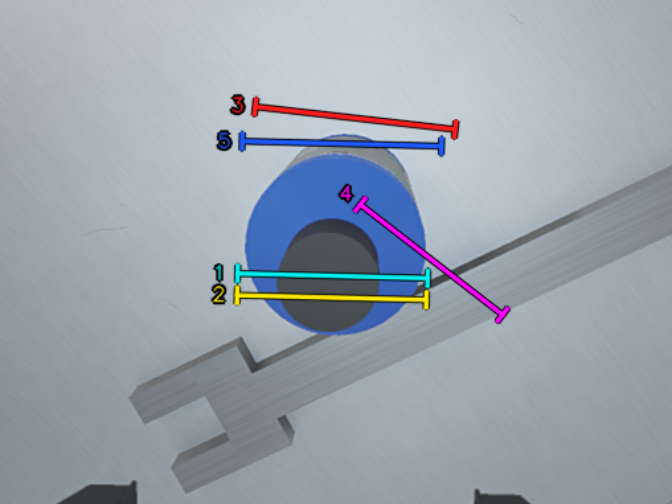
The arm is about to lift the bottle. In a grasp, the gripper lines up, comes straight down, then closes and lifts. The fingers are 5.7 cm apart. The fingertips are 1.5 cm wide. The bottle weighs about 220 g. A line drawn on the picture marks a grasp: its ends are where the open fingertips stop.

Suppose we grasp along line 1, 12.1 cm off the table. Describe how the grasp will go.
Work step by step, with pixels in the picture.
Open fingertips: (237, 273) and (427, 278)
Way in: clear.
The fingers overlap it by 2.3 cm from their tips.
Width at the pads: 2.7 cm
Once gripped, the pads press on it head-on.
Weight: about 220 g
Center of mass: (340, 225), 0.4 cm horizontally from the middle of where it's gripped
The pads can hold that.
Answer: It's held firmly, and lifts cleanly.
